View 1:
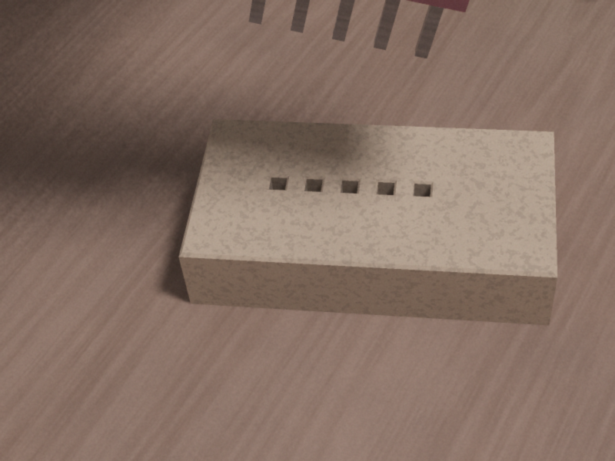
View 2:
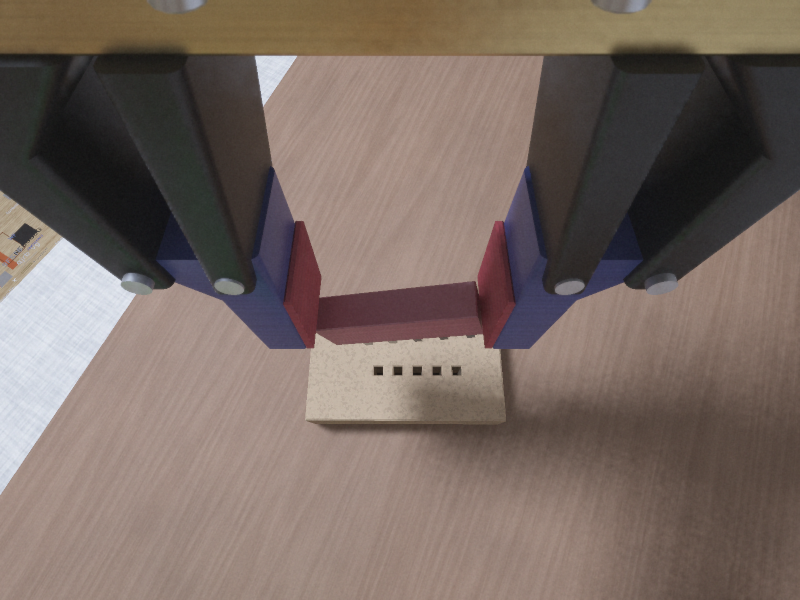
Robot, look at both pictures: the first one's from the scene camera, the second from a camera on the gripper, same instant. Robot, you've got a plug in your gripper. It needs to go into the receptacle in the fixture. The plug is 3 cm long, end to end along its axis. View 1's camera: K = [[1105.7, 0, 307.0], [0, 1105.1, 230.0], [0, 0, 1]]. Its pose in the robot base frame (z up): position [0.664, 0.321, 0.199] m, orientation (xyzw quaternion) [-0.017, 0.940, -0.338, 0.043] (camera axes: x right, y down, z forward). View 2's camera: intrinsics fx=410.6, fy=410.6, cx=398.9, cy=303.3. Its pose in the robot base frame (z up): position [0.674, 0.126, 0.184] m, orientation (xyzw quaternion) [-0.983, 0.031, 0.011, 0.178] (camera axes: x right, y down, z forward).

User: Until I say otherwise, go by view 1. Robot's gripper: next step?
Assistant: Tilt the plug's top 13 degrees left, pivoting on its lower end. Shift the plug 1.5 mm away from the camera. Then push it straight in.
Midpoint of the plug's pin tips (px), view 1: [338, 36]
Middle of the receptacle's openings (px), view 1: [349, 185]
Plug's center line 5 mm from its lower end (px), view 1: [343, 16]
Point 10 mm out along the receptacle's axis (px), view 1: [347, 154]
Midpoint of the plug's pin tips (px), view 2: [418, 337]
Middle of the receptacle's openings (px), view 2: [417, 370]
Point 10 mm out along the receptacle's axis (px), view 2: [417, 365]
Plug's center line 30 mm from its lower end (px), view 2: [391, 306]
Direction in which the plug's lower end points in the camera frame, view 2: [0.27, 0.33, 0.91]
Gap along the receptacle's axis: 44.0 mm
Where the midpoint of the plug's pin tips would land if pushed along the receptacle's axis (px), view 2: [417, 367]
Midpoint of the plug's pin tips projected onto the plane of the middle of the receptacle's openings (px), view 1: [348, 190]

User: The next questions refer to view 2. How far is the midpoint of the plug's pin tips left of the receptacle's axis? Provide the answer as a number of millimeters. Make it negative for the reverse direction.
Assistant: -0.1
